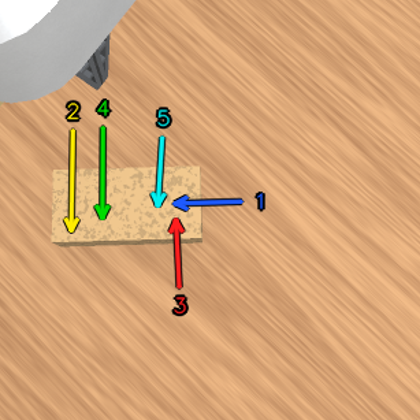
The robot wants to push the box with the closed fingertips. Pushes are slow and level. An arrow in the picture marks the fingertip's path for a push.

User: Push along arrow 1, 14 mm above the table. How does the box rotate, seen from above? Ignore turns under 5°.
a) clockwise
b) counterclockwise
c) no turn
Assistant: c
